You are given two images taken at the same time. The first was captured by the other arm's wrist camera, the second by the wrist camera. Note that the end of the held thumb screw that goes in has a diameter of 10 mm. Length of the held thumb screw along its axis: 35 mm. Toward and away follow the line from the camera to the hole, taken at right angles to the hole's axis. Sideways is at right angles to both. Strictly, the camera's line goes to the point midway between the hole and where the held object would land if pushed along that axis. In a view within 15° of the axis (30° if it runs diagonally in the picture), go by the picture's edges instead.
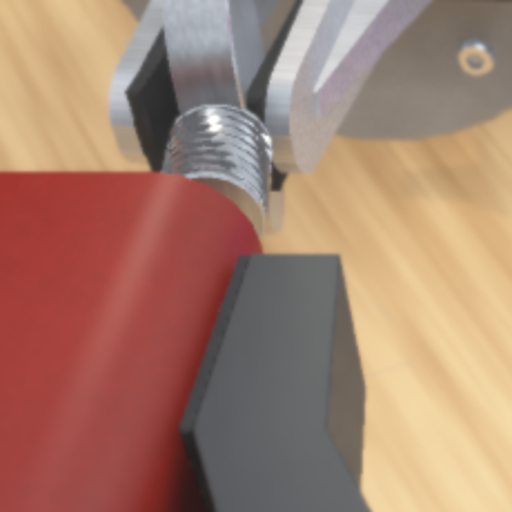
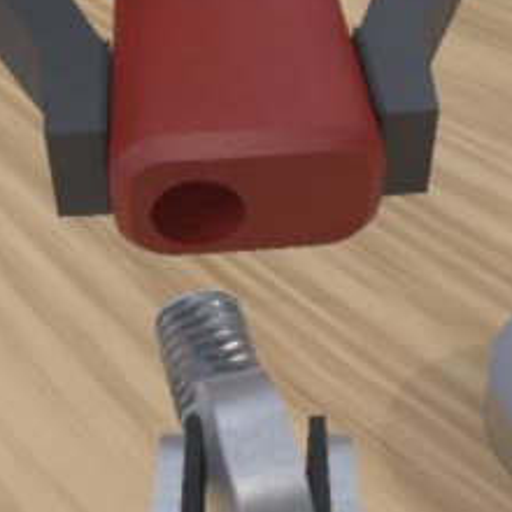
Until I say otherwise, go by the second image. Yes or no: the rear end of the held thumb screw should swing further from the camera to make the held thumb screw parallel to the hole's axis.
no

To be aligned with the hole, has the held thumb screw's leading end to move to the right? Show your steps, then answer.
Tip at (197, 315), hole at (198, 214)
Gap along the axis ≈ 11.6 mm
Pushed straight in, it lands at (191, 238)
Its miss has a component of 8.5 px to the left
Scale that way ≈ 8.65 px/mm
Offset = 8.5 / 8.65 = 1.0 mm
=> yes

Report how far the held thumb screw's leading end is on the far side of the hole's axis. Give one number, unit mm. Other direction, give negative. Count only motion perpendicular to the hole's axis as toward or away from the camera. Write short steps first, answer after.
The second image: tip at (197, 315), hole at (198, 214)
The first image: tip at (210, 220), hole at (155, 266)
Let g be the gap along the axis, d the offset away from the second image's camera, and s the offset to the right in the second image
s ≈ -1.0 mm
In the second image it looks 11.2 mm out along the axis: 0.72 g + 0.69 d = 11.2
In the first image it looks 5.7 mm out along the axis: 0.68 g - 0.64 d - 0.36 s = 5.7
Solving: g = 11.7 mm, d = 4.1 mm
=> 4.1

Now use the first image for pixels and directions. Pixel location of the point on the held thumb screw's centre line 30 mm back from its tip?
(232, 66)

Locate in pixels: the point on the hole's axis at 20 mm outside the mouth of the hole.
(212, 130)

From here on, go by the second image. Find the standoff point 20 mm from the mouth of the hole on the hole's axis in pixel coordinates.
(209, 354)

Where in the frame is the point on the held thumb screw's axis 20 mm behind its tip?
(243, 472)

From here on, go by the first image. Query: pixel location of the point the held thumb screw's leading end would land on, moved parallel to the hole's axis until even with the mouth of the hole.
(178, 304)
